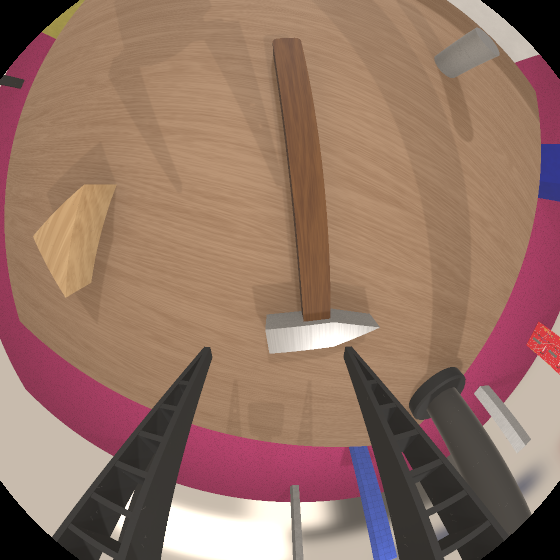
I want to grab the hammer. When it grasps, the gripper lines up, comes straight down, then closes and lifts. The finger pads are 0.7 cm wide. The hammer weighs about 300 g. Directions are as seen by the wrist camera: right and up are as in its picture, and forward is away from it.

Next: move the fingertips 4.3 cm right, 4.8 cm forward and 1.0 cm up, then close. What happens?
The fingers miss it, and close on air.
